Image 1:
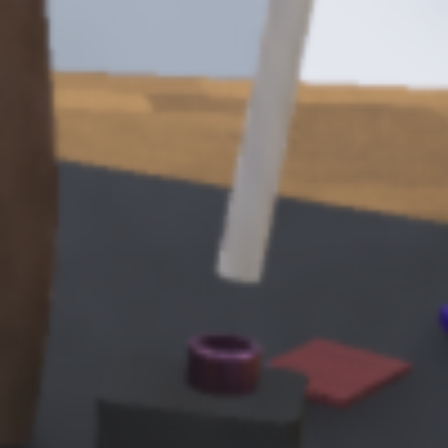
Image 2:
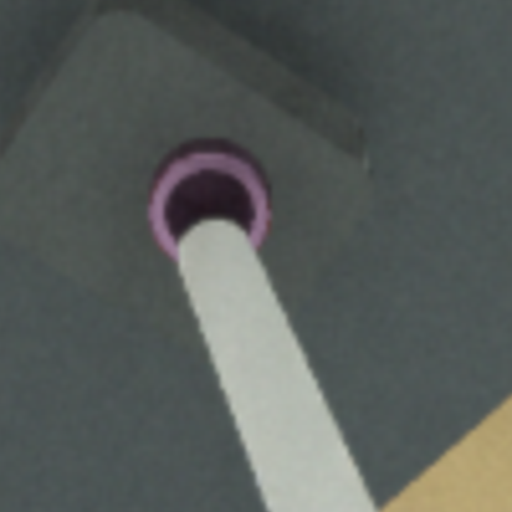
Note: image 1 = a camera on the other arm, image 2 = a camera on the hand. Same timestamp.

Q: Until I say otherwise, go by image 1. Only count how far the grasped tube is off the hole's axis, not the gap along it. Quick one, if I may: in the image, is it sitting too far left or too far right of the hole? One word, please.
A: right

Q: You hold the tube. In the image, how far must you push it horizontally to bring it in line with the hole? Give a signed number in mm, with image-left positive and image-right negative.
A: +1.1 mm

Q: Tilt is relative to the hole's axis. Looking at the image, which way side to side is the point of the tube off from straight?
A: Left

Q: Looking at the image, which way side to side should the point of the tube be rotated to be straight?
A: Right

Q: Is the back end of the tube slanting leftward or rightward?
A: It slants rightward.

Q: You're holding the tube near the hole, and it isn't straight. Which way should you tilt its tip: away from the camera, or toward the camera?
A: away

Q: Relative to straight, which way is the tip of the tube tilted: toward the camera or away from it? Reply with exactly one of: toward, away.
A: toward

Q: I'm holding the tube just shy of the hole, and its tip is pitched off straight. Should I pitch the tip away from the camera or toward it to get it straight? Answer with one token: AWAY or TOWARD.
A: AWAY
